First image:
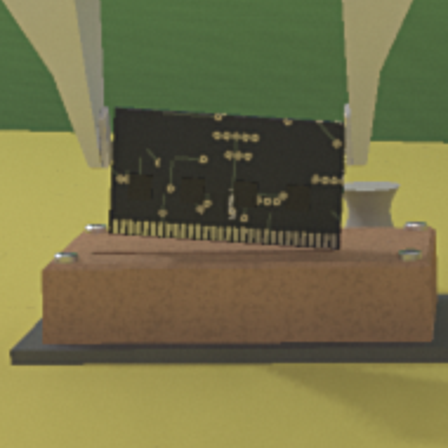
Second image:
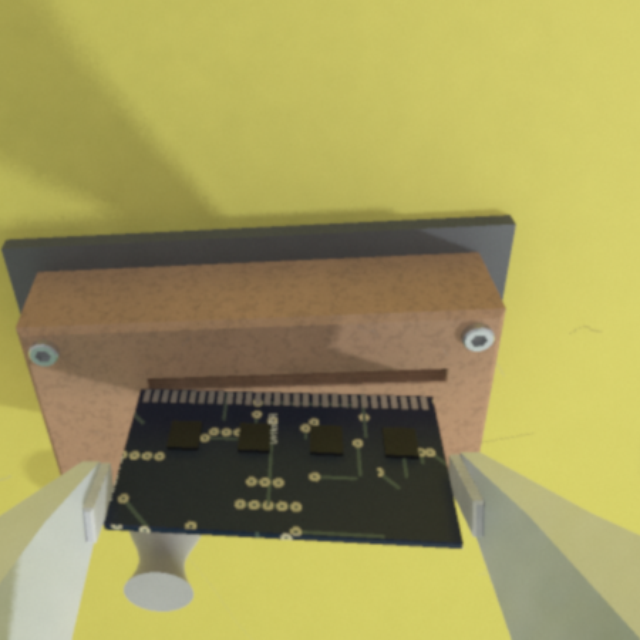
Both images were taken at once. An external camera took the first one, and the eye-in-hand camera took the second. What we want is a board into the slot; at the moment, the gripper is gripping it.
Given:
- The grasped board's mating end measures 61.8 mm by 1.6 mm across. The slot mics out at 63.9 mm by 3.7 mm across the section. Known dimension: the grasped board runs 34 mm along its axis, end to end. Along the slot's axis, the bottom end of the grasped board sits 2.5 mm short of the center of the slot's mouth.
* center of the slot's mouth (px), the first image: (212, 252)
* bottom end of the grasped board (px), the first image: (224, 241)
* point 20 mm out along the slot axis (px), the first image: (211, 176)
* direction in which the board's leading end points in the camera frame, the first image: [-0.06, 1.00, 0.08]
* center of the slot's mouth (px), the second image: (295, 380)
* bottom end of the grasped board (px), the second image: (282, 394)
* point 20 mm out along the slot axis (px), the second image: (301, 457)
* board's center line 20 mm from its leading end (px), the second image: (279, 470)
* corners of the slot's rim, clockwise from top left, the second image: (147, 379), (447, 369), (445, 382), (149, 391)
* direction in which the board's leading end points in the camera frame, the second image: [0.12, -0.51, 0.85]
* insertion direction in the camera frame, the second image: [0.04, -0.54, 0.84]
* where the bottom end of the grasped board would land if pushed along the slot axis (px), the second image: (282, 385)
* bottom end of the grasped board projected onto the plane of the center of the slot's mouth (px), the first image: (224, 251)

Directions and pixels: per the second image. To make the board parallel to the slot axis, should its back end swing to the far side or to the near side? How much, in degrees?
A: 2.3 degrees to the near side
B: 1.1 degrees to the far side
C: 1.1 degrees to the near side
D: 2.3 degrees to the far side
D

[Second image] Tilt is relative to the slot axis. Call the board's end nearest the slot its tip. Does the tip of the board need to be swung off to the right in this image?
No.

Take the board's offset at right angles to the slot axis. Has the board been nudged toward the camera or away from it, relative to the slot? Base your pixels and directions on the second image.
Away from it

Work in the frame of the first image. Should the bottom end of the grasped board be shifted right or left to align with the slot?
left

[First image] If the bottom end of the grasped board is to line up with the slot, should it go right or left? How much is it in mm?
left, 3 mm
